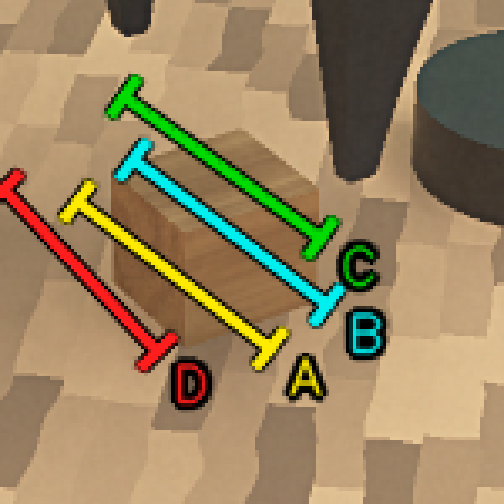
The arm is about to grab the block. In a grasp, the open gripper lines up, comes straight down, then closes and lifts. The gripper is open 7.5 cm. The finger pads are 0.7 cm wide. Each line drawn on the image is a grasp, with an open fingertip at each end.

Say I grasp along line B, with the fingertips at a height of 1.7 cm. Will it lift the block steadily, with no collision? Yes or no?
Yes
